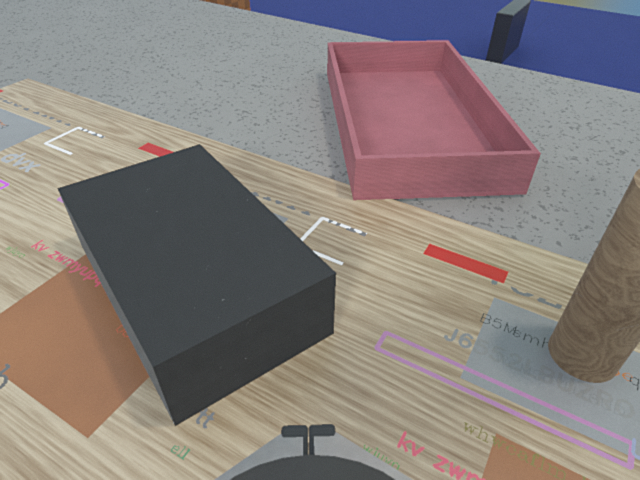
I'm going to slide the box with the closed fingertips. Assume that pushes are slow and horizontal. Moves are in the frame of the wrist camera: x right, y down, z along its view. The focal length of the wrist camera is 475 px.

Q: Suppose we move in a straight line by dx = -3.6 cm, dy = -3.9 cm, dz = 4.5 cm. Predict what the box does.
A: It slides along with almost no turn.

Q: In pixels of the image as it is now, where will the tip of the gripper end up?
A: [227, 303]

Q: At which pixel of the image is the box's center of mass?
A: [189, 258]

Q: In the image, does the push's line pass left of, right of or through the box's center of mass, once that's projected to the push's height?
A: Through it

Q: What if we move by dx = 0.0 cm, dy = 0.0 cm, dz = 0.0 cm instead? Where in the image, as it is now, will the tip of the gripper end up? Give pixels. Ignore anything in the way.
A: [309, 437]

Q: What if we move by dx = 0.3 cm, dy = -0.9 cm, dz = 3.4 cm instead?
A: [316, 381]

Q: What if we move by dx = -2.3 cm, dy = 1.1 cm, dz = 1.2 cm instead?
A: [244, 454]

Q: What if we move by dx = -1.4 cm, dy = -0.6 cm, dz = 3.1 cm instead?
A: [274, 389]

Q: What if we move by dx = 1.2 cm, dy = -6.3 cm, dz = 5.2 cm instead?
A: [338, 247]
